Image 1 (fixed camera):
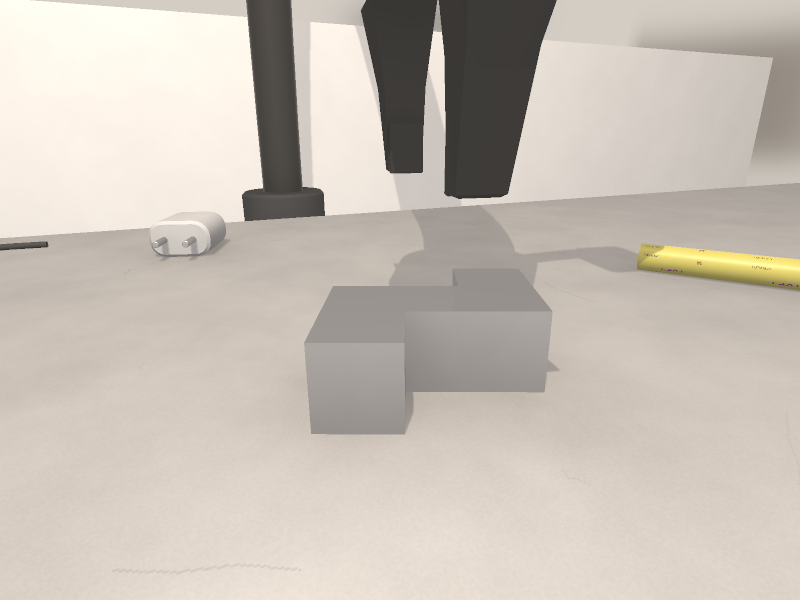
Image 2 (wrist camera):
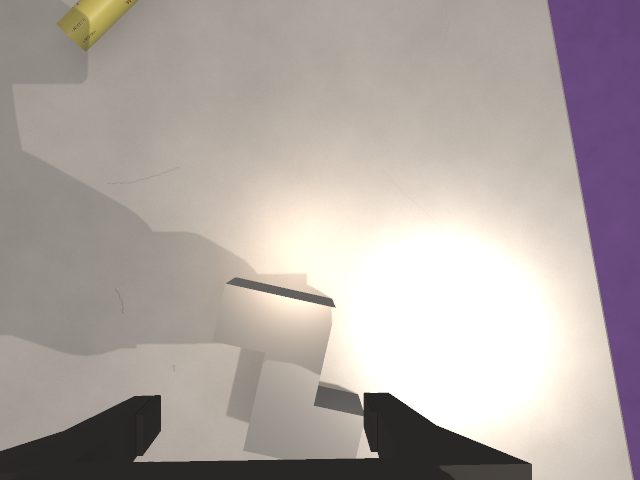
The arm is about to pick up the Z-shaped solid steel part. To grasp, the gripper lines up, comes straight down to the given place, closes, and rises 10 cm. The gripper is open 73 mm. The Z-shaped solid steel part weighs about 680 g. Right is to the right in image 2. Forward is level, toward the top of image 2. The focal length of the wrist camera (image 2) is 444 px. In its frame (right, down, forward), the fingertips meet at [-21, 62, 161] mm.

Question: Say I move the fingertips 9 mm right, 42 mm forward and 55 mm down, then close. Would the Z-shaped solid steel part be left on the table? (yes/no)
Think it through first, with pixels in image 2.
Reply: Open fingertips: [216, 280] and [366, 279]
Their height above the table: 10 mm
Way in: clear.
The fingers overlap it by 18 mm from their tips.
They meet a corner or a slope.
That's too steep for friction to hold.
Answer: yes

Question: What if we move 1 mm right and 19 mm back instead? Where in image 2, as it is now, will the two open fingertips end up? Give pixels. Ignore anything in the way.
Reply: [164, 464] and [365, 461]

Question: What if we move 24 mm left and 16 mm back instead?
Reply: [93, 458] and [296, 455]

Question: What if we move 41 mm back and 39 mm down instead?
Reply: [190, 468] and [352, 465]

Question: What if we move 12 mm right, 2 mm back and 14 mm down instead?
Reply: [204, 402] and [389, 399]
